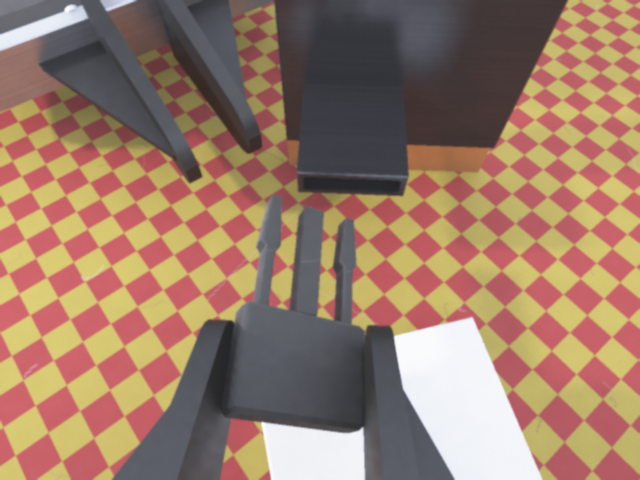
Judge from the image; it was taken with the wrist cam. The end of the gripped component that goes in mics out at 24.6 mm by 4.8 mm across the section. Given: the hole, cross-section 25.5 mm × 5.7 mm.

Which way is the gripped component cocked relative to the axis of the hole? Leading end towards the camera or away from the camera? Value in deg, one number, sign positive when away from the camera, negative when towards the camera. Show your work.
If it were straight, the gripped component would be seen about 57° from end-on
It's seen about 55° from end-on
Its tail end leans 57 - 55 = 2° towards the camera, so its leading end points away from the camera
=> 2
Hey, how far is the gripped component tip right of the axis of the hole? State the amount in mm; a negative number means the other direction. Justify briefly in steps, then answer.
Leading end at (311, 212), hole at (351, 185)
Gap along the axis ≈ 9.0 mm
Pushed straight in, it lands at (313, 183)
Its miss has a component of 38.5 px left
Scale that way ≈ 3.83 px/mm
Offset = 38.5 / 3.83 = 10.1 mm
=> -10.1
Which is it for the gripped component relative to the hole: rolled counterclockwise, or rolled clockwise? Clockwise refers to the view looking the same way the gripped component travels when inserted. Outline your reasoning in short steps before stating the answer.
Across its leading end, its midline runs from (269, 199) to (350, 224)
Matched to the hole, that would run from (267, 210) to (355, 214)
So it's rolled about 25° clockwise
=> clockwise
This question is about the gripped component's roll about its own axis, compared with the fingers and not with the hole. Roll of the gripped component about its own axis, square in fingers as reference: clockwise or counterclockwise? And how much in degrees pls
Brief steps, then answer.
Across its leading end, its midline runs from (269, 199) to (350, 224)
Square in the fingers, that would run from (267, 210) to (355, 214)
So it's rolled about 25° clockwise
=> 25 degrees clockwise
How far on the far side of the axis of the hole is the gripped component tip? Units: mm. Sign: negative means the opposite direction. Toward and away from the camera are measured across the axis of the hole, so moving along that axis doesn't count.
-0.1
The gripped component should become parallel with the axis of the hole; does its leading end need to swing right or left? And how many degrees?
1 degree left
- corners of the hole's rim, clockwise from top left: (302, 176), (402, 180), (398, 193), (303, 189)
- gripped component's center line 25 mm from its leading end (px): (303, 304)
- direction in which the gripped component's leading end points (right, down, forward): [0.05, -0.85, 0.52]
